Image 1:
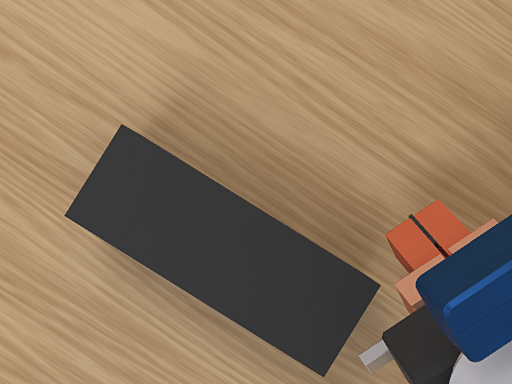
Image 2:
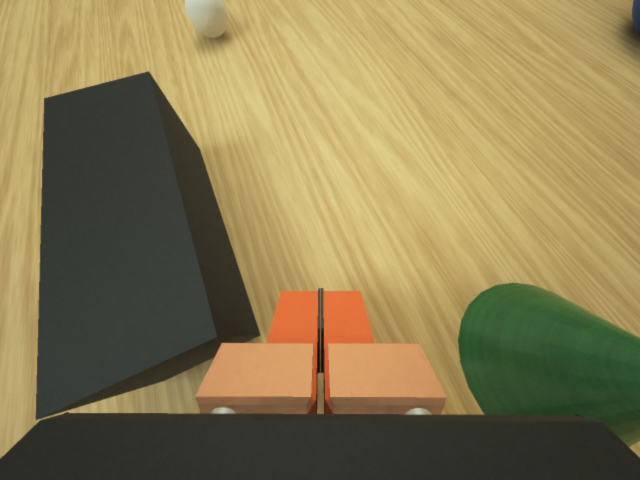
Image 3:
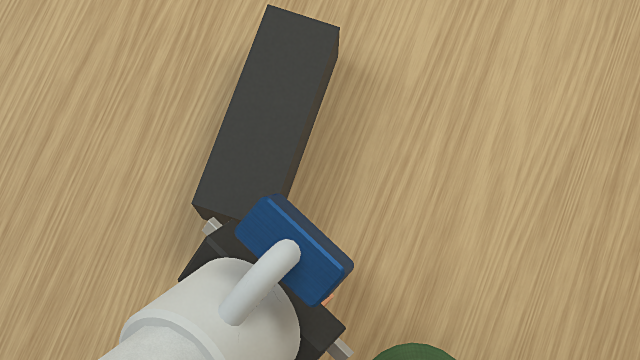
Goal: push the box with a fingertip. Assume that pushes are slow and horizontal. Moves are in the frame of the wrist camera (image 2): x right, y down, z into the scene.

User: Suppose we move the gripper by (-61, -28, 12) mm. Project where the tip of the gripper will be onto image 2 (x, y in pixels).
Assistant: (185, 237)

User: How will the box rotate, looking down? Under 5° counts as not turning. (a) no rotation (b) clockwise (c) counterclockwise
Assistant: b

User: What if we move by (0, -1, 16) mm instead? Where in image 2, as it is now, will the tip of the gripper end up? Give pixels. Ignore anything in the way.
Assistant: (320, 295)

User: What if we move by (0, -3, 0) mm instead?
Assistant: (320, 299)

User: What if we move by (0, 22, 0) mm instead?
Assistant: (320, 364)
